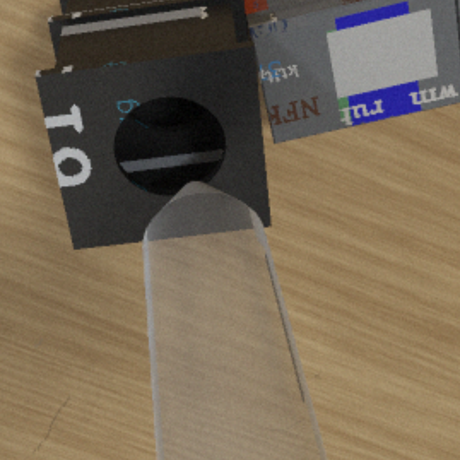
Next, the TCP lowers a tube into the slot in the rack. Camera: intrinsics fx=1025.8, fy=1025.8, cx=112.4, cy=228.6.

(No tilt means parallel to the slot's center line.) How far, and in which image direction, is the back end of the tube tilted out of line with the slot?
3° to the right
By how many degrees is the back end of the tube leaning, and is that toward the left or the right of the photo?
3°, toward the right.
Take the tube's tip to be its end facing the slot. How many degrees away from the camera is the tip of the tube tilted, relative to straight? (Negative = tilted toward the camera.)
3°
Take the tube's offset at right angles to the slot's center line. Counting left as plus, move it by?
5.5 mm
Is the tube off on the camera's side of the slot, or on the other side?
the other side
